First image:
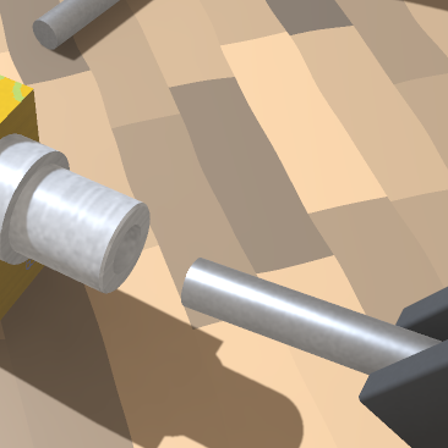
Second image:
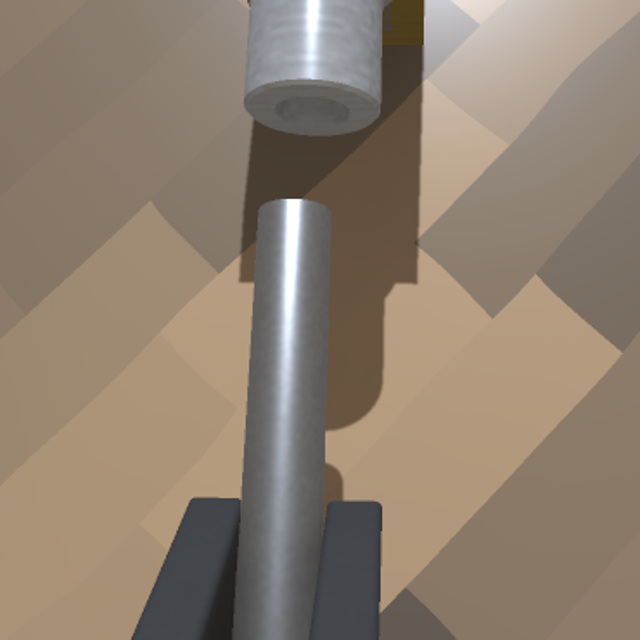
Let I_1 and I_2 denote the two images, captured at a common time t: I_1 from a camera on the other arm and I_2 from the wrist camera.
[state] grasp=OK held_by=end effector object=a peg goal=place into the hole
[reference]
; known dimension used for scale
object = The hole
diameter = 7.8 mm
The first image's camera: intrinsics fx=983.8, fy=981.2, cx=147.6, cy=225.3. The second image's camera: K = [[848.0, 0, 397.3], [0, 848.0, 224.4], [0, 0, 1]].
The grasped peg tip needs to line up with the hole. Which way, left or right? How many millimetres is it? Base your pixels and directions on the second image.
1 mm right
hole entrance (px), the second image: (312, 112)
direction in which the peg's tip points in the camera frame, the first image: [-0.87, -0.30, 0.38]
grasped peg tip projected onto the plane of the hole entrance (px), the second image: (300, 107)
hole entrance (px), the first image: (127, 249)
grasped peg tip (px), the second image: (295, 213)
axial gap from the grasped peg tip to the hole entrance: 11 mm
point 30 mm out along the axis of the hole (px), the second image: (299, 410)
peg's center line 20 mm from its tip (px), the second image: (286, 419)
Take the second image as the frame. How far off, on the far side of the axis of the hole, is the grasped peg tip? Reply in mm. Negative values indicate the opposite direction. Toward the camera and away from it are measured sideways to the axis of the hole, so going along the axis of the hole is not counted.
-1
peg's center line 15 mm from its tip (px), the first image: (295, 318)
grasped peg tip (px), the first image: (193, 282)
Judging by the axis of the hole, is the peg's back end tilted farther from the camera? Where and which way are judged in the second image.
no
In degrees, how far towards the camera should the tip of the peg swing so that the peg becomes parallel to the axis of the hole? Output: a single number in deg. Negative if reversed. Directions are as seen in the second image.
6
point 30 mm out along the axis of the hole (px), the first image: (322, 338)
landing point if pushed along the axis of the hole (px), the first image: (122, 250)
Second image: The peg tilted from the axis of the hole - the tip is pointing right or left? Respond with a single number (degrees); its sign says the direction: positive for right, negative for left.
0
